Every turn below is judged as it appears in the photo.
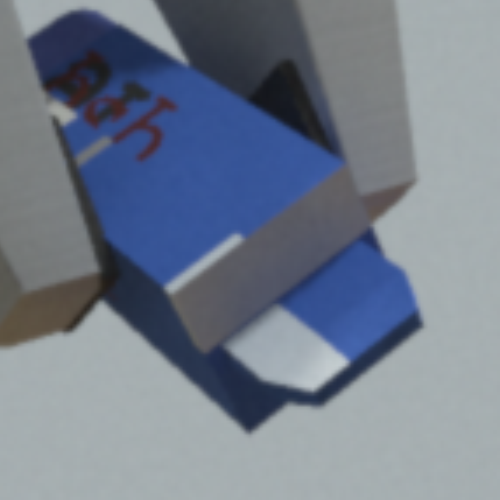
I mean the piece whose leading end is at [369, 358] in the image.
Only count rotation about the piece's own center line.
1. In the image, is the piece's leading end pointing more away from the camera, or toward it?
toward
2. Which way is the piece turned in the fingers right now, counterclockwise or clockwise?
counterclockwise
